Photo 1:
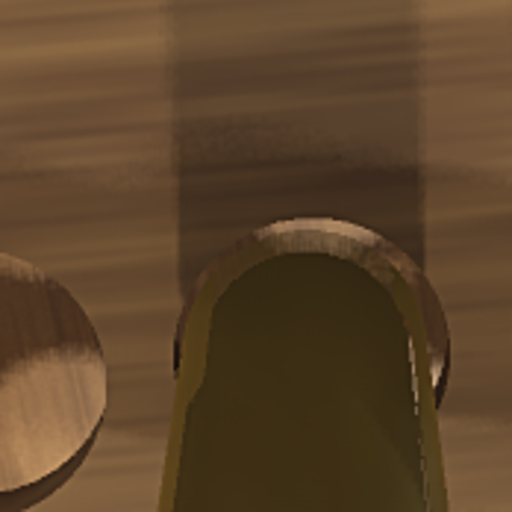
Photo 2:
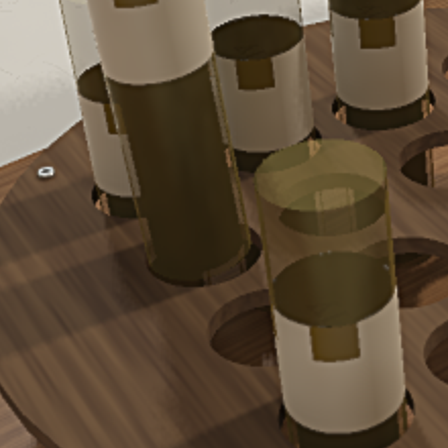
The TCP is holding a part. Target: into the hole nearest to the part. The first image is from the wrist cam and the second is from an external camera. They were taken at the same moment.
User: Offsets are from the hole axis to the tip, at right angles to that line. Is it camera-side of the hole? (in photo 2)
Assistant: Yes.
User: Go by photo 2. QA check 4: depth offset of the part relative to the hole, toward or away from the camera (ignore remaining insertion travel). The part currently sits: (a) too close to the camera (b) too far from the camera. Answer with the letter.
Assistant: a
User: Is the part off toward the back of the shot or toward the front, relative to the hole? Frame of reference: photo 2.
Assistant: Toward the front
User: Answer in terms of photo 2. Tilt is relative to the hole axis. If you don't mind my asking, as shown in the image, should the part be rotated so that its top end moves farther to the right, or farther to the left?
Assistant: Its top end should move 2° farther to the right.
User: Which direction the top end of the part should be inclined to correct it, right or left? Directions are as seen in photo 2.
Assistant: It should be inclined to the right.
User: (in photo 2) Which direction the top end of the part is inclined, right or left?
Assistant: It is inclined to the left.
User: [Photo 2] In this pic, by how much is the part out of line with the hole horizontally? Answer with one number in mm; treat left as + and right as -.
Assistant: +0.9 mm
